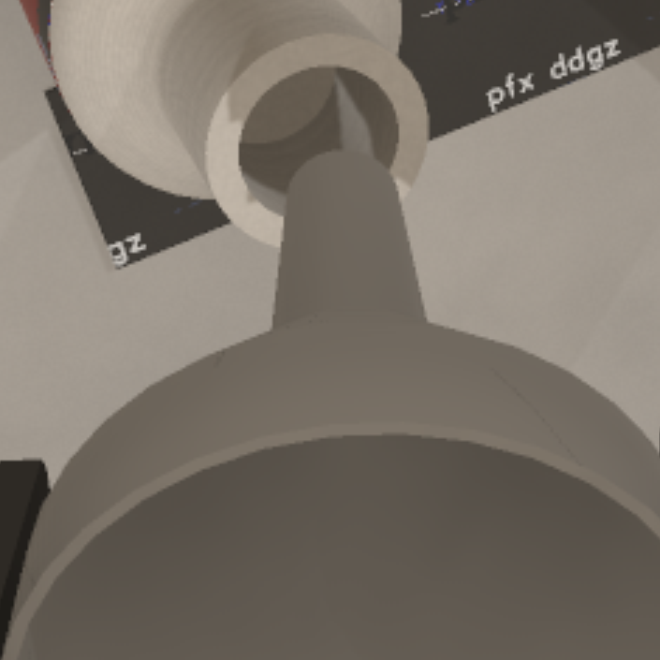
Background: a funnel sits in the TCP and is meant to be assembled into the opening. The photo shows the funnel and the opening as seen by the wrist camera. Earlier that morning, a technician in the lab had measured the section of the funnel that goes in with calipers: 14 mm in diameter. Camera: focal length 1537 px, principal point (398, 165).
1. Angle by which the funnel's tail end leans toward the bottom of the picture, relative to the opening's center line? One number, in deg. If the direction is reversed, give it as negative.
2

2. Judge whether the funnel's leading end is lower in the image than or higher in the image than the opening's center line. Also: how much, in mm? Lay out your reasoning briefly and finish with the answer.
Tip at (342, 200), opening at (319, 145)
Gap along the axis ≈ 9.7 mm
Pushed straight in, it lands at (313, 162)
Its miss has a component of 16.3 px toward the bottom of the picture
Scale that way ≈ 8.66 px/mm
Offset = 16.3 / 8.66 = 1.9 mm
=> lower, 1.9 mm

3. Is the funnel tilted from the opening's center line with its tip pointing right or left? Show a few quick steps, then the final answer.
Tip at (342, 200)
50 mm back along its center line: (360, 528)
If it were straight, that would be at (559, 485)
The difference has a component of 192.1 px left
At about 13.26 px/mm, that's 192.1 / 13.26 = 14.5 mm
Its tail end leans asin(14.5 / 50) = 17° that way, so its tip points right
=> right
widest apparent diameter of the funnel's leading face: 112 px
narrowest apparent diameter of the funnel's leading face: 98 px
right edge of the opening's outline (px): (398, 133)
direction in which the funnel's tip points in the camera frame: [-0.06, -0.45, 0.89]
